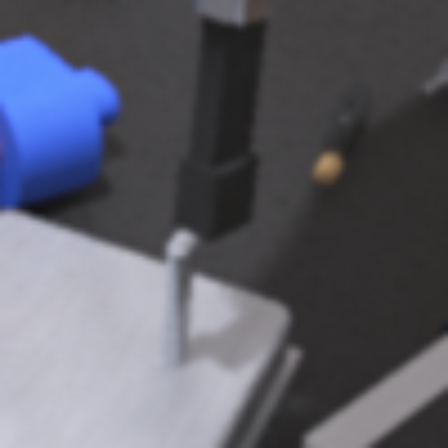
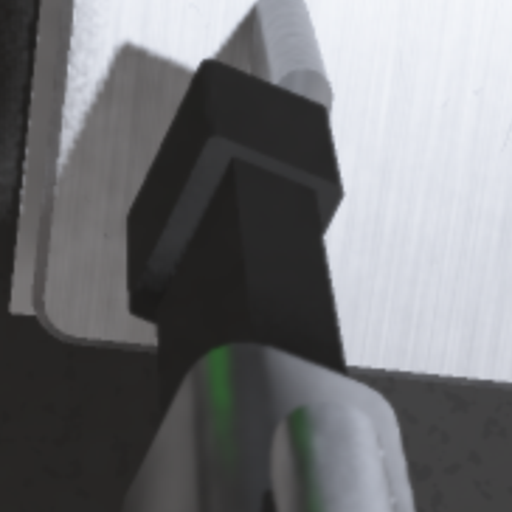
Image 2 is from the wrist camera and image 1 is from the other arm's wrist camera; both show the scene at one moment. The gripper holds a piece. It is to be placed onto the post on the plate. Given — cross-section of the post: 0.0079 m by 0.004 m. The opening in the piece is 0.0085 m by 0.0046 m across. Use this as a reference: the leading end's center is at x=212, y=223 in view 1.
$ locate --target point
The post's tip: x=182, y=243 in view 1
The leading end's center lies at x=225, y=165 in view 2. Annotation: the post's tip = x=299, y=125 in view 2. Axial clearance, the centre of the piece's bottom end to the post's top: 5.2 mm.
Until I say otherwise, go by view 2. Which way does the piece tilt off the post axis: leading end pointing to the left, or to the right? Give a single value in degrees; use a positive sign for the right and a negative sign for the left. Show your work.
Leading end at x=225, y=165
30 mm back along its center line: x=246, y=366
If it were straight, that would be at x=243, y=303
The difference has a component of 3.8 px to the right
At about 17.74 px/mm, that's 3.8 / 17.74 = 0.2 mm
Its back end leans asin(0.2 / 30) = 0° that way
=> 0

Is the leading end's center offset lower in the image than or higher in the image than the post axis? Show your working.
Leading end at x=225, y=165, post at x=299, y=125
Gap along the axis ≈ 5.2 mm
Pushed straight on, it lands at x=223, y=145
Its miss has a component of 20.0 px toward the bottom of the picture
Scale that way ≈ 14.32 px/mm
Offset = 20.0 / 14.32 = 1.4 mm
=> lower

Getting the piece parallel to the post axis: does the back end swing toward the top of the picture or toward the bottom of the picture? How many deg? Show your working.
Leading end at x=225, y=165
30 mm back along its center line: x=246, y=366
If it were straight, that would be at x=243, y=303
The difference has a component of 64.4 px toward the bottom of the picture
At about 16.83 px/mm, that's 64.4 / 16.83 = 3.8 mm
Its back end leans asin(3.8 / 30) = 7° that way, so its leading end points toward the top of the picture
=> up, 7 degrees

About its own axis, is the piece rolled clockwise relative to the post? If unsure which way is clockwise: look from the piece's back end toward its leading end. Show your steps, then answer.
Across its leading end, its midline runs from x=162, y=139 to x=288, y=190
Matched to the post, that would run from x=156, y=158 to x=294, y=172
So it's rolled about 17° clockwise
=> yes
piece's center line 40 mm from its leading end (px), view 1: x=234, y=24
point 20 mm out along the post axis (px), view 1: x=188, y=155
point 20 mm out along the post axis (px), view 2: x=318, y=205
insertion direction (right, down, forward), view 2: [-0.01, -0.34, 0.94]
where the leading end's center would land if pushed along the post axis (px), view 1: x=210, y=245

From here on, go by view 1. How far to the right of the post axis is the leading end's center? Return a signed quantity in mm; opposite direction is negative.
5.3

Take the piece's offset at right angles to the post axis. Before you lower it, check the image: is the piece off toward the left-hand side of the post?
No
